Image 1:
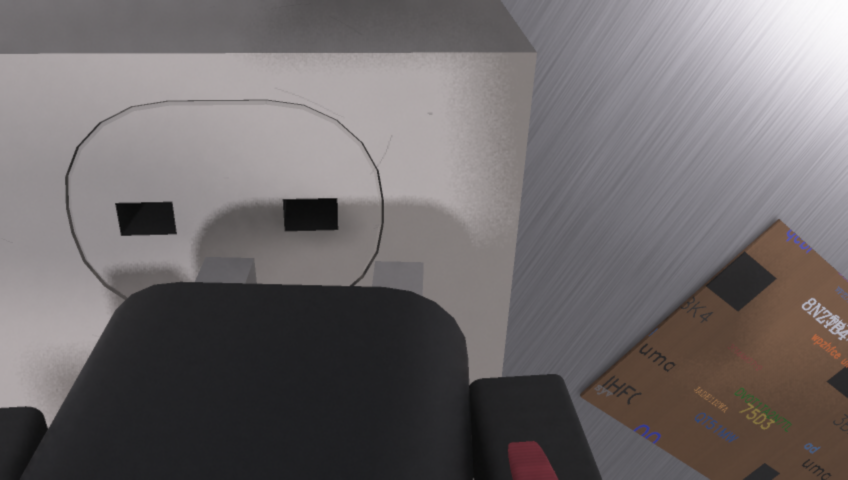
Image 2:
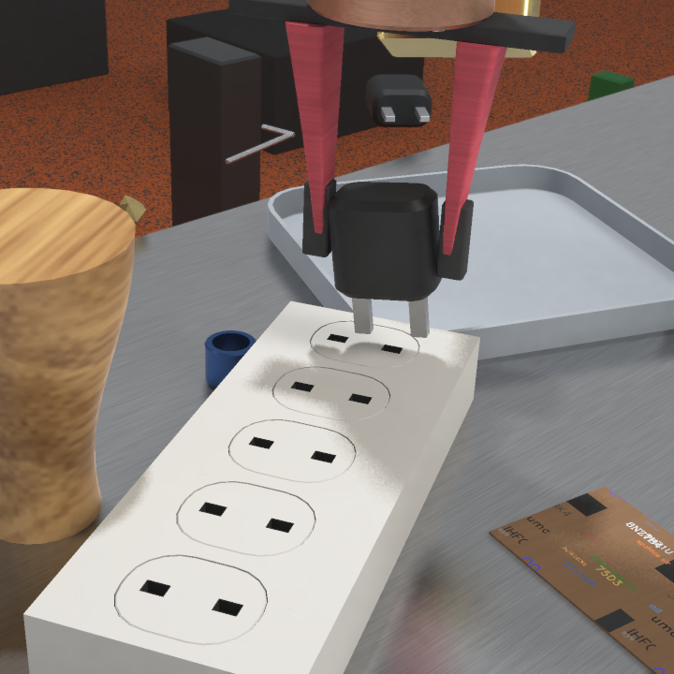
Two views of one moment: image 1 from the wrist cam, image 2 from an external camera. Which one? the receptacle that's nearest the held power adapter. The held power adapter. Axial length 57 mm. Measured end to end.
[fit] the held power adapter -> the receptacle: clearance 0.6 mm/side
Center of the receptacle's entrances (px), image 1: (229, 216)
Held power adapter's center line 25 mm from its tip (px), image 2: (387, 273)
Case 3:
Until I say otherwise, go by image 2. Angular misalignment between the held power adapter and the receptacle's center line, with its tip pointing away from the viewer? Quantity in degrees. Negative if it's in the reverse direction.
-2
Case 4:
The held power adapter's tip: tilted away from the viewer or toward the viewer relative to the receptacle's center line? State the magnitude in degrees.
2° toward
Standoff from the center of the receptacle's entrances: 9 mm
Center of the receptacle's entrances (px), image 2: (364, 343)
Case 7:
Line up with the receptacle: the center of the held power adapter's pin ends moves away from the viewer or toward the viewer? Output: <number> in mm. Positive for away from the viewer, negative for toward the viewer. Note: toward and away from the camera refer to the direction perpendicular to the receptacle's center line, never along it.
+6
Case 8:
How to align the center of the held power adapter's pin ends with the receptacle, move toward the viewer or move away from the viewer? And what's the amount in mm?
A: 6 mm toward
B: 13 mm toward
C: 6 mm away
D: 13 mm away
C
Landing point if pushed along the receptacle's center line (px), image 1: (315, 236)
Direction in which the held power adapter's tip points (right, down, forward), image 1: [0.02, -0.52, 0.85]
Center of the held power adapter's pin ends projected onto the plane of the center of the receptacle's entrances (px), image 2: (390, 353)
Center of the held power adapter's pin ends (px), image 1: (315, 270)
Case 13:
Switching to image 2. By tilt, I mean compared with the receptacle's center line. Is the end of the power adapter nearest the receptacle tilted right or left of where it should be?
right
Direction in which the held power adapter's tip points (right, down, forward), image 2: [0.09, 0.89, 0.44]
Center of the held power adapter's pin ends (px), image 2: (392, 333)
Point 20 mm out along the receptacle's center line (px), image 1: (214, 302)
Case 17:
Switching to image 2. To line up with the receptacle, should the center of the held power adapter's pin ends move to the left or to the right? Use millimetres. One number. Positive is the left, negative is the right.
+10
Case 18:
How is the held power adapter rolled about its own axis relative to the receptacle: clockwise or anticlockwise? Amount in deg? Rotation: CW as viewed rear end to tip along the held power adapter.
1° anticlockwise
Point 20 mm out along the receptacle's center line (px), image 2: (367, 297)
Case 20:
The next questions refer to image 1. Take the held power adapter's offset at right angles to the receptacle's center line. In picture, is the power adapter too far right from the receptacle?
Yes
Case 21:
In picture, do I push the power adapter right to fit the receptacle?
No
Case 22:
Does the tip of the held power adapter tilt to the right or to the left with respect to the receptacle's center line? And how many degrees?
7° right
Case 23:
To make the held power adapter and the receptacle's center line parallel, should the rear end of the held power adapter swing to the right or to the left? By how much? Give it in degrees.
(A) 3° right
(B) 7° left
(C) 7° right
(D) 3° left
C
